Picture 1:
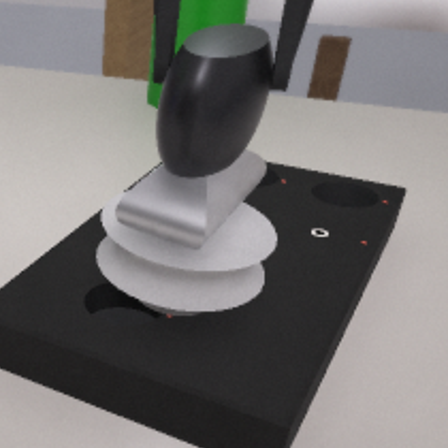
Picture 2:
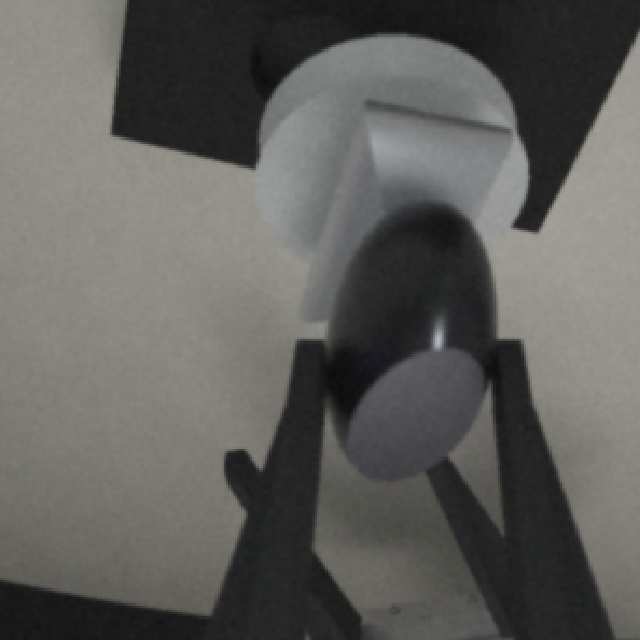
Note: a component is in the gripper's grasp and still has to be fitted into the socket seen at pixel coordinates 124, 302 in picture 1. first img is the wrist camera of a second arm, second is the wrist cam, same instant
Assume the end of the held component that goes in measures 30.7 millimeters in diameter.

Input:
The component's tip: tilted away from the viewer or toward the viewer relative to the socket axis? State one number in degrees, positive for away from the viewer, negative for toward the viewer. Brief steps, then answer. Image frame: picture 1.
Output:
If it were straight, the component would be seen about 59° from end-on
It's seen about 57° from end-on
Its rear end leans 59 - 57 = 2° toward the viewer, so its tip points away from the viewer
Answer: 2
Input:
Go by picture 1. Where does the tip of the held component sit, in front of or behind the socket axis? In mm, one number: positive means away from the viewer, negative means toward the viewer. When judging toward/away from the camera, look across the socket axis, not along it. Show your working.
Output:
Picture 1: tip at (173, 291), socket at (124, 302)
Picture 2: tip at (385, 113), socket at (312, 70)
Let g be the gap along the axis, d the offset away from picture 1's camera, and s the offset to the right in picture 1
s ≈ 17.3 mm
In picture 1 it looks 5.0 mm out along the axis: 0.84 g + 0.53 d - 0.02 s = 5.0
In picture 2 it looks 7.0 mm out along the axis: 0.53 g - 0.81 d - 0.24 s = 7.0
Solving: g = 10.7 mm, d = -6.8 mm
Answer: -6.8
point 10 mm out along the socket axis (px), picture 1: (126, 279)
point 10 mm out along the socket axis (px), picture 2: (309, 93)
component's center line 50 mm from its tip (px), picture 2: (399, 266)
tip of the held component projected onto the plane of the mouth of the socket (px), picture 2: (386, 88)
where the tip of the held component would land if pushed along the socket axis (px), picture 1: (170, 316)
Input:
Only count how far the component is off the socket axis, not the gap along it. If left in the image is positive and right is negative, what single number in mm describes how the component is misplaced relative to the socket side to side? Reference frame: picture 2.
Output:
-18.3 mm
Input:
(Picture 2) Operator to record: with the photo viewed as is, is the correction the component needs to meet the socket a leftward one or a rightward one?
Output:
Leftward
